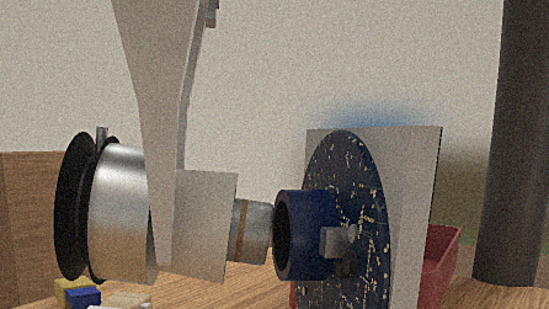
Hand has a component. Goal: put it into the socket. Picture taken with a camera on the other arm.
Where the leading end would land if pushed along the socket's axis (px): [276, 234]
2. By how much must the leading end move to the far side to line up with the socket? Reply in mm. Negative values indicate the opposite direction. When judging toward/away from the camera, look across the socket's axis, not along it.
-8.0
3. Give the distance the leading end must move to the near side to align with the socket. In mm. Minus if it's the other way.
8.0
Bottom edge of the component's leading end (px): [264, 264]
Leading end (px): [268, 235]
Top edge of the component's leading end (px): [272, 205]
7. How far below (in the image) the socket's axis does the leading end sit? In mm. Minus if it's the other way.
-0.4
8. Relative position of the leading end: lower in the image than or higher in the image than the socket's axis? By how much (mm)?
Higher, 0.4 mm
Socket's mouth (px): [281, 235]
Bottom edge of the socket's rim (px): [281, 268]
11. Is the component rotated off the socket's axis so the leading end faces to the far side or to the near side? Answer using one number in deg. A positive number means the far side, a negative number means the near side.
-9
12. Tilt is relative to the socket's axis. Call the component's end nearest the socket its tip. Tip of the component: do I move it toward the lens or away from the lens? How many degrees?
Away from the lens, 9°
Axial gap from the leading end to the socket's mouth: 3.3 mm
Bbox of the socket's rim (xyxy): [273, 202, 289, 268]
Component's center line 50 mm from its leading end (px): [143, 217]
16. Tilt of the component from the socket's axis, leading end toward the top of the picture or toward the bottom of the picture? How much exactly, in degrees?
Down, 9°
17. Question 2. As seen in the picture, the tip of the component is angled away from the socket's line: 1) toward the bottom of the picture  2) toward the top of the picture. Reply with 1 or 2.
1
